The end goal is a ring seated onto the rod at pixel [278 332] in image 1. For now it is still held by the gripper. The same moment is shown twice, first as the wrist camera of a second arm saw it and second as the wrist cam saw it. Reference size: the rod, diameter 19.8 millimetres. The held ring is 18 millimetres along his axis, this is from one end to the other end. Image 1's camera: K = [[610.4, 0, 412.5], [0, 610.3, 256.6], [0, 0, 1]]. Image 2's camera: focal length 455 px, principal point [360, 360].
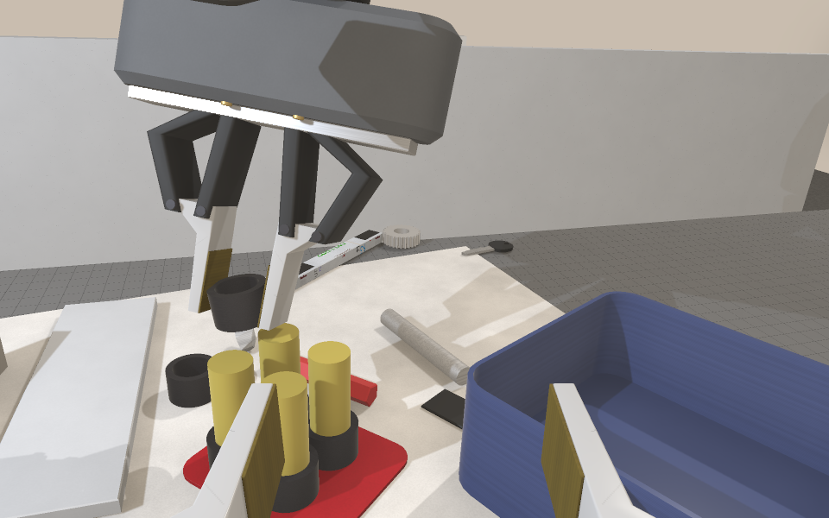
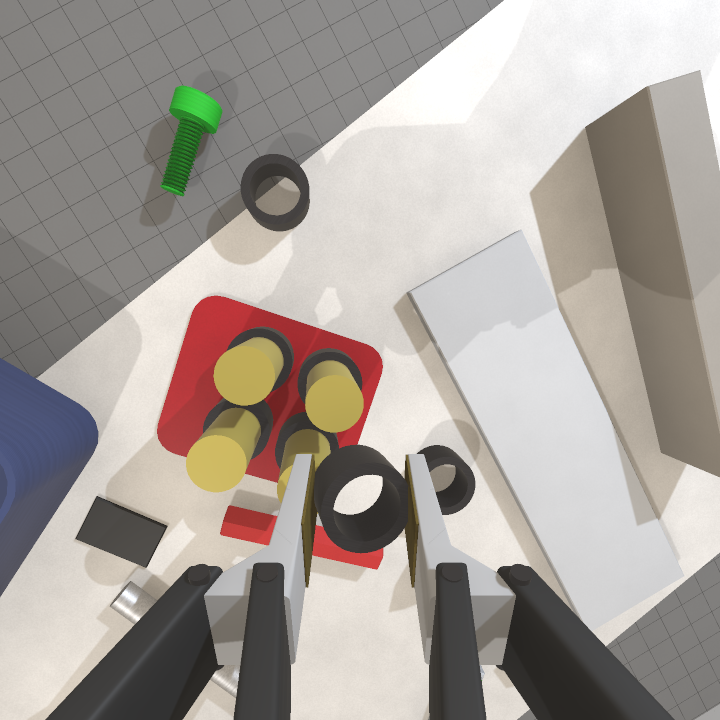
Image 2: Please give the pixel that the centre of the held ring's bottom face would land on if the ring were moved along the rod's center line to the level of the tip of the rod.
[351, 477]

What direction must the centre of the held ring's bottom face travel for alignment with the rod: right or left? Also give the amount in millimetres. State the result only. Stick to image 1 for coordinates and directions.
Right, 15.7 mm

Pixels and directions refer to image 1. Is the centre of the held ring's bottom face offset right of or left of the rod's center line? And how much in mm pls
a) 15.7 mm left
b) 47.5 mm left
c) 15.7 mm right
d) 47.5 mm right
a

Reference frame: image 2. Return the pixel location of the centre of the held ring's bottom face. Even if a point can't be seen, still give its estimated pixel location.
[353, 485]

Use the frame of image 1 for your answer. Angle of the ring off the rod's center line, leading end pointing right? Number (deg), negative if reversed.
8

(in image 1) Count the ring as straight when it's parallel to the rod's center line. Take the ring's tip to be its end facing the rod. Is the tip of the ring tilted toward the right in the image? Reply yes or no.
yes

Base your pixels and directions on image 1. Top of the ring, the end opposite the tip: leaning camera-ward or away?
Away

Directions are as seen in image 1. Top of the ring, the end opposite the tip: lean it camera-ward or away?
Camera-ward

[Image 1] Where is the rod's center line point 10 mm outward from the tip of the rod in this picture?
[277, 314]

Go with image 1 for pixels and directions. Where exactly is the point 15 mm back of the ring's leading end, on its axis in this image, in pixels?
[238, 290]

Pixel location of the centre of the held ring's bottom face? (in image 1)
[244, 318]

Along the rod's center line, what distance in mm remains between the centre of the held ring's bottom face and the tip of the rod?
7.1 mm

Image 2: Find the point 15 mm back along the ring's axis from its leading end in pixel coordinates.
[365, 504]

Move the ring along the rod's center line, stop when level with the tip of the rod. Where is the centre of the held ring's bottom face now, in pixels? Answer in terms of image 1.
[245, 331]

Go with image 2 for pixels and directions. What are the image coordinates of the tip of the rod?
[305, 489]

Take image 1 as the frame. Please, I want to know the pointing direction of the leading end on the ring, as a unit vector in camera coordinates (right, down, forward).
[0.11, 0.93, 0.35]
